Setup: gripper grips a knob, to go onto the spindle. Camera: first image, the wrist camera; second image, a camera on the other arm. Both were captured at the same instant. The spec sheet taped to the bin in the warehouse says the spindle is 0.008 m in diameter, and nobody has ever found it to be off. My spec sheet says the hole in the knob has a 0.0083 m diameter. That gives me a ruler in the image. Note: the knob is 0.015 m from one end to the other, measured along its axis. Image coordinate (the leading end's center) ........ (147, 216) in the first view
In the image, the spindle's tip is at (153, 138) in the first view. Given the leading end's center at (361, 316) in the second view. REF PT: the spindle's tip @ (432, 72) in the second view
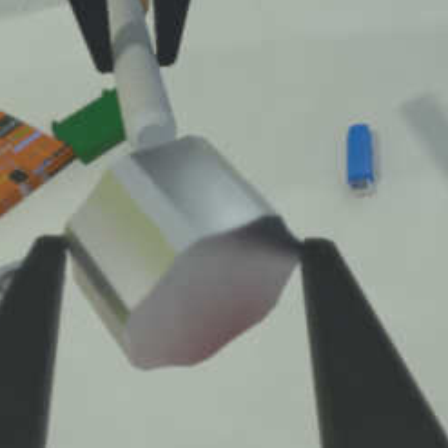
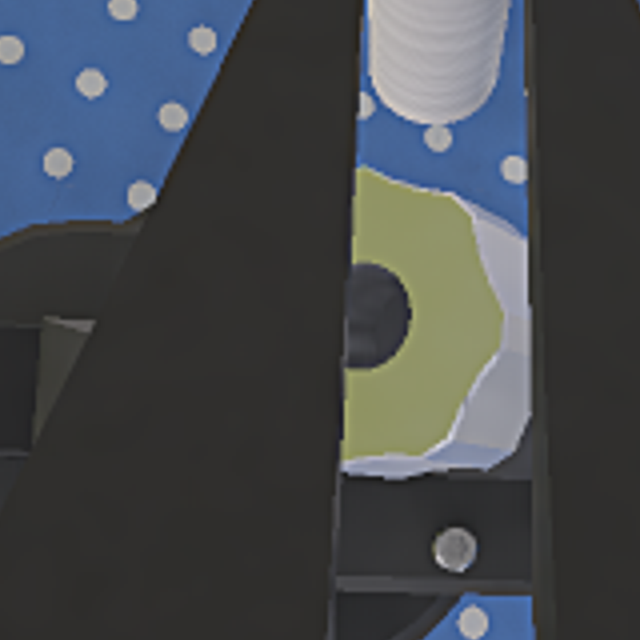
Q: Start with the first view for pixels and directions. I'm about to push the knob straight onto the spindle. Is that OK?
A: Not yet. Tilt the knob's back end 21° to the left and 11° toward the viewer, pivoting on its leading end. Shift the knob 3.1 mm to the right and 9.0 mm away from the viewer. Then slide it straight on.
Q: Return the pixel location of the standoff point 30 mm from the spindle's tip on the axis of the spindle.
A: (185, 267)
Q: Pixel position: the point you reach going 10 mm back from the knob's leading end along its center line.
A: (192, 271)
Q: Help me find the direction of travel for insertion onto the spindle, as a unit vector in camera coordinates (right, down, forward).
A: [-0.11, -0.69, 0.71]
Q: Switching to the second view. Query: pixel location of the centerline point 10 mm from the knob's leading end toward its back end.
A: (409, 331)
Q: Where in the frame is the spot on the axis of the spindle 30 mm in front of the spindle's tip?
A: (421, 216)
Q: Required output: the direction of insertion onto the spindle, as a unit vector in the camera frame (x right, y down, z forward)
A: [-0.04, -0.41, -0.91]
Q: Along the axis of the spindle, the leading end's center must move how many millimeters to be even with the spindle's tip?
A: 29.3 mm
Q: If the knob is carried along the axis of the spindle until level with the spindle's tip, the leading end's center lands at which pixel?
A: (357, 197)
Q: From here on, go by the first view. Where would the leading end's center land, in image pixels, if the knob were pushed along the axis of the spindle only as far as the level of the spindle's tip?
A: (121, 93)
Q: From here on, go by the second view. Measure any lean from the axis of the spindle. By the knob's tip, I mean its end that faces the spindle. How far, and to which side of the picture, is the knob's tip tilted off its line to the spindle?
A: 23° to the left
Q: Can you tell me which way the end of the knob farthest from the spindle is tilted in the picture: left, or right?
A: Right
